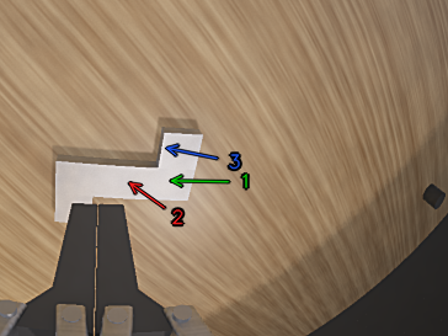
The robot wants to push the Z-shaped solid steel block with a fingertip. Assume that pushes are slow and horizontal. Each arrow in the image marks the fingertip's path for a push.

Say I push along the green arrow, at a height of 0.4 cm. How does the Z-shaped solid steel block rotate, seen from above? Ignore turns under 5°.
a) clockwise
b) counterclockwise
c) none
c
